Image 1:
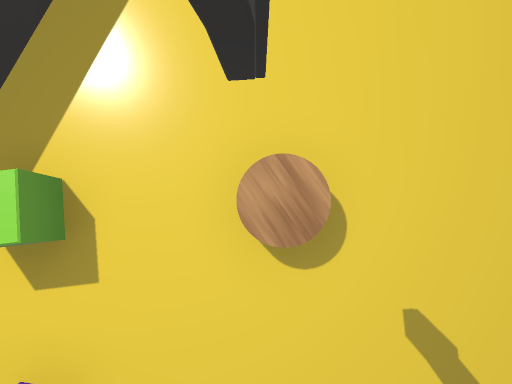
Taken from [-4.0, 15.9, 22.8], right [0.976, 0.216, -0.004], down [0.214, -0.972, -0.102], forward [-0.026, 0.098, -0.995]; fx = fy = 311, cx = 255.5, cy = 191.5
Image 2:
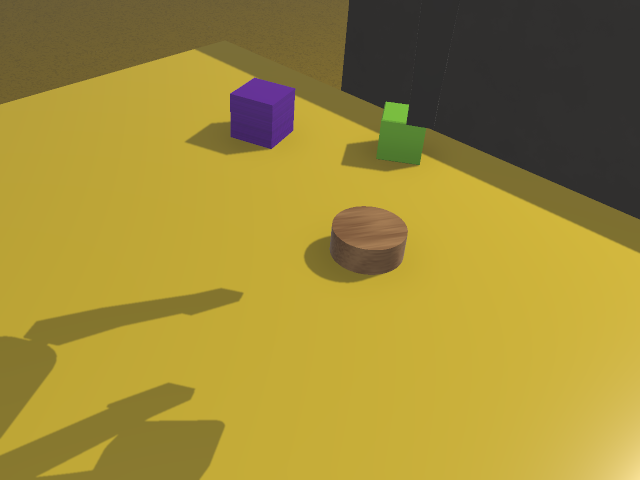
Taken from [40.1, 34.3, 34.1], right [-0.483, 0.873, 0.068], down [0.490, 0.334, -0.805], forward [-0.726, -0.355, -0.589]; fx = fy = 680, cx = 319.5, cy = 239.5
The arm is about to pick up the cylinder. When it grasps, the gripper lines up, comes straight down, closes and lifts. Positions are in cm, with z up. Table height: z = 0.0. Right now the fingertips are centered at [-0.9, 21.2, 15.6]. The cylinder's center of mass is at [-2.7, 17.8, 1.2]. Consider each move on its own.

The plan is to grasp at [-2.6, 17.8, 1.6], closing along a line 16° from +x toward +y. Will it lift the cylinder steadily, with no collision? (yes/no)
yes

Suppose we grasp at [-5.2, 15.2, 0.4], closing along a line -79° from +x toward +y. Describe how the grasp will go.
A finger hits the cylinder on the way in.

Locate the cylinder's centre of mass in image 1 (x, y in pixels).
[282, 201]

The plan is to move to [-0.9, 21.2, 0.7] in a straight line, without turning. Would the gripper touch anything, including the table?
Yes

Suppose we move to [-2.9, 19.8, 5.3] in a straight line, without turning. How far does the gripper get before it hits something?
All the way

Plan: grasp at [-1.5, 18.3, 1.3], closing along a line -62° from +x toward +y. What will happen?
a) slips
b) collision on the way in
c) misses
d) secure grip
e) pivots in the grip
d
